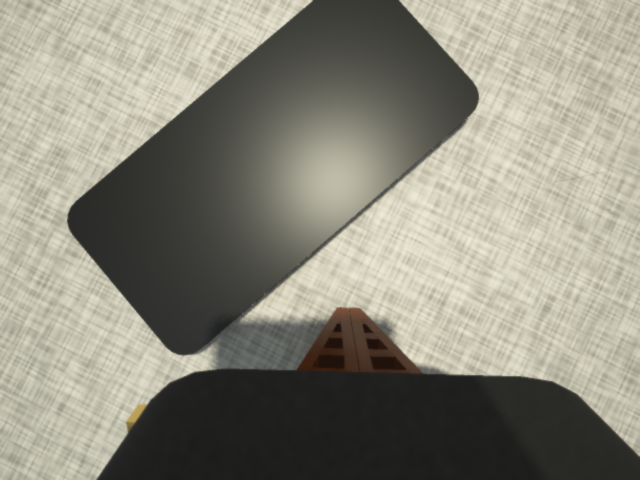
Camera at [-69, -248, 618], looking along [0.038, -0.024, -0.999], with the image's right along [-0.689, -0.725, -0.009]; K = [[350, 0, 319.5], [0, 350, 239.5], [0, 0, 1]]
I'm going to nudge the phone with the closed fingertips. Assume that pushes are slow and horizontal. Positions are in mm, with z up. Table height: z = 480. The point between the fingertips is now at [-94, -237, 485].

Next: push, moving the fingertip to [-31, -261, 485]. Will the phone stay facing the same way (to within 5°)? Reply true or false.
true

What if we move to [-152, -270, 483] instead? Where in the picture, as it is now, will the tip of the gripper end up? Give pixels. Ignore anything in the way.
[518, 373]

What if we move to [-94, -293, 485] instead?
[455, 220]

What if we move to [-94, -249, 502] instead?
[379, 307]

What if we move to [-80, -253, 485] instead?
[354, 267]

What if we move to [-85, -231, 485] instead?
[321, 317]
